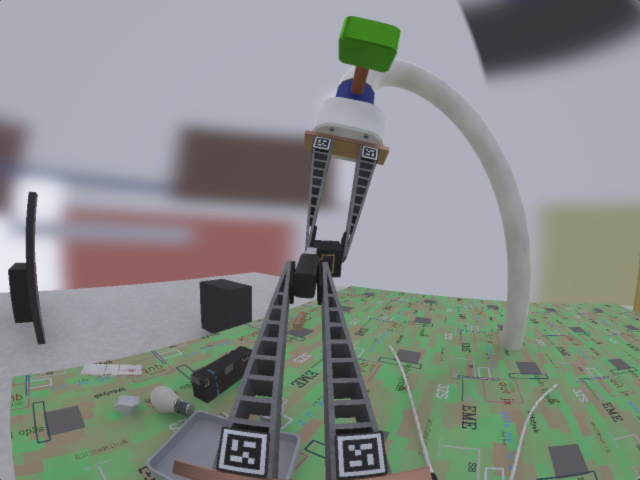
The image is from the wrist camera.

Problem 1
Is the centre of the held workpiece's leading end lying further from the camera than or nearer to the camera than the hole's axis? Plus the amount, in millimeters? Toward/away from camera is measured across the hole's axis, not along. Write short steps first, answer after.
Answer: Tip at [311, 255], hole at [327, 263]
Gap along the axis ≈ 1.0 mm
Pushed straight in, it lands at [311, 254]
Its miss has a component of 10.9 px nearer to the camera
Scale that way ≈ 1.32 px/mm
Offset = 10.9 / 1.32 = 8.3 mm
Answer: Nearer, 8.3 mm
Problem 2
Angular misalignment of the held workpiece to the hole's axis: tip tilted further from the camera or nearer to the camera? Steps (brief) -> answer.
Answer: Tip at [311, 255]
30 mm back along its center line: [306, 276]
If it were straight, that would be at [312, 271]
The difference has a component of 4.2 px further from the camera
At about 1.55 px/mm, that's 4.2 / 1.55 = 2.7 mm
Its tail end leans asin(2.7 / 30) = 5° that way, so its tip points nearer to the camera
Answer: Nearer
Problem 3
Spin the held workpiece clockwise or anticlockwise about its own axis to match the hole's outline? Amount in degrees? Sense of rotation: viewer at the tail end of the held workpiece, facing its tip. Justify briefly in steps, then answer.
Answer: Across its tip, its midline runs from [305, 254] to [318, 255]
Matched to the hole, that would run from [305, 254] to [318, 255]
So it's rolled about 0°
Answer: 0°
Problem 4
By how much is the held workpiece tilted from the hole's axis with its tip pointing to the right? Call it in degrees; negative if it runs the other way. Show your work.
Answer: Tip at [311, 255]
30 mm back along its center line: [306, 276]
If it were straight, that would be at [312, 271]
The difference has a component of 5.9 px to the left
At about 1.69 px/mm, that's 5.9 / 1.69 = 3.5 mm
Its tail end leans asin(3.5 / 30) = 7° that way, so its tip points to the right
Answer: 7
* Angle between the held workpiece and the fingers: 14°
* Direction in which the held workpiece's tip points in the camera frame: [0.07, -0.36, 0.93]
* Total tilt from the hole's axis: 8°
